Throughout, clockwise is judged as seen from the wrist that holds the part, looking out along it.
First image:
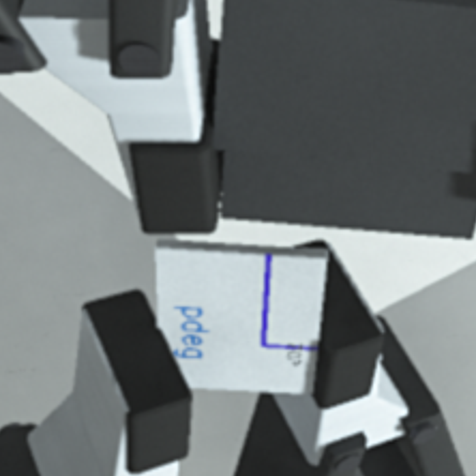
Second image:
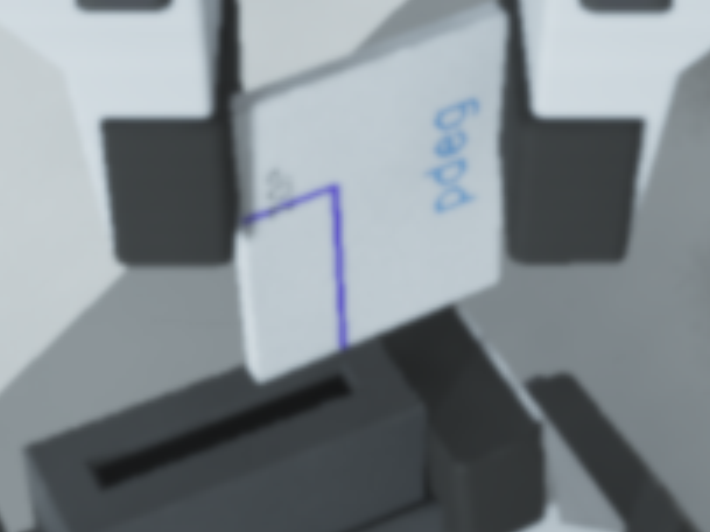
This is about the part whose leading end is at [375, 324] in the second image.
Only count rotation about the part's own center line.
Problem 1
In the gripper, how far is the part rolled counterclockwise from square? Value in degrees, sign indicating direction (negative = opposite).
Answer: 26.9
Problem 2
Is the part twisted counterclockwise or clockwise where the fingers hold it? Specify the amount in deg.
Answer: Counterclockwise, 26.9 deg
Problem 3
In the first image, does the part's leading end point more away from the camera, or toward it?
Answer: Toward
